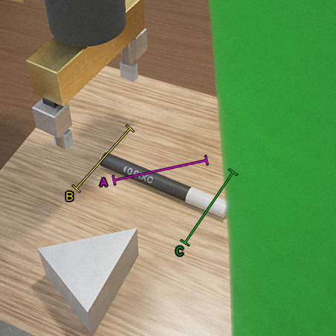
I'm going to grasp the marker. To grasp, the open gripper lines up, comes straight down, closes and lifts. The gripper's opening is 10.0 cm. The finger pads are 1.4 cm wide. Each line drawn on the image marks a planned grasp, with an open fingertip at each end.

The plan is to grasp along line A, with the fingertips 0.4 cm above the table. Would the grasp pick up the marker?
Yes
